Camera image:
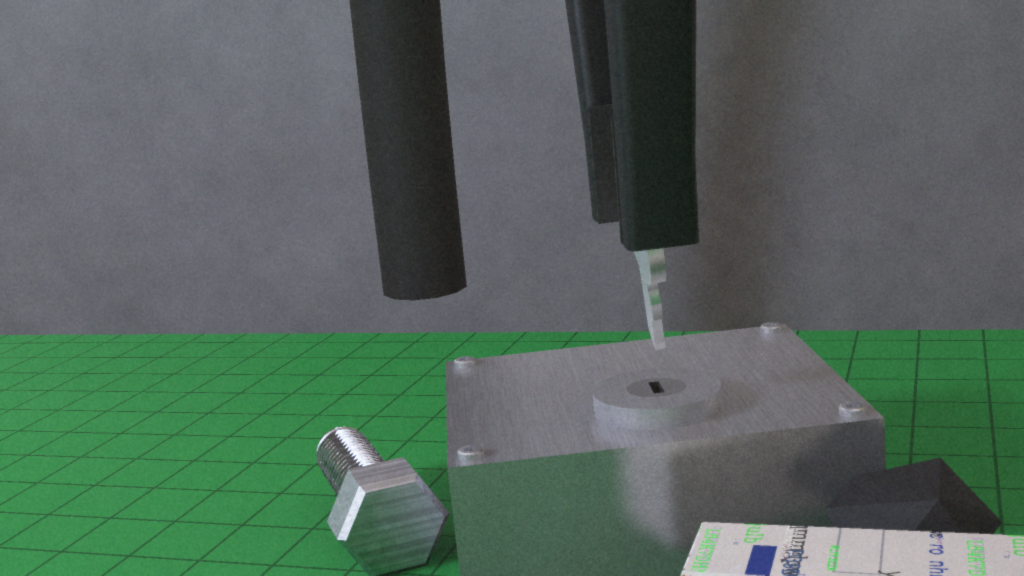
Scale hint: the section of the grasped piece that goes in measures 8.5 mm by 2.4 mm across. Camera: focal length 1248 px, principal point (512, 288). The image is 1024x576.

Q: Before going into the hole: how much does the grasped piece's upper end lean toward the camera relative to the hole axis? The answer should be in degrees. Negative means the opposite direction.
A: 30
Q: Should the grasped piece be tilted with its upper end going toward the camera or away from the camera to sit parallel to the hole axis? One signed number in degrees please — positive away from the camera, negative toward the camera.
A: 30
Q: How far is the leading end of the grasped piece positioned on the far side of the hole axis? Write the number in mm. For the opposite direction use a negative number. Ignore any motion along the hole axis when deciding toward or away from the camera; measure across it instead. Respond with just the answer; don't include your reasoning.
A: 0
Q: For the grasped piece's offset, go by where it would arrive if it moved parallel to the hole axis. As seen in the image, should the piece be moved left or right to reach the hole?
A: Left
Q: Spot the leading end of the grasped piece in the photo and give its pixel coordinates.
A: (659, 345)
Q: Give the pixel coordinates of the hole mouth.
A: (656, 387)
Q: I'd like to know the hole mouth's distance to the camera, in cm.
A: 30.5 cm
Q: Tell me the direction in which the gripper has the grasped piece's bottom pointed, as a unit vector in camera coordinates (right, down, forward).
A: [0.18, 0.71, 0.68]
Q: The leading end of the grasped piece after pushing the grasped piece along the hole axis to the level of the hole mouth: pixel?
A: (662, 386)
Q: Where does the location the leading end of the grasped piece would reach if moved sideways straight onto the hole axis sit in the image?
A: (653, 346)
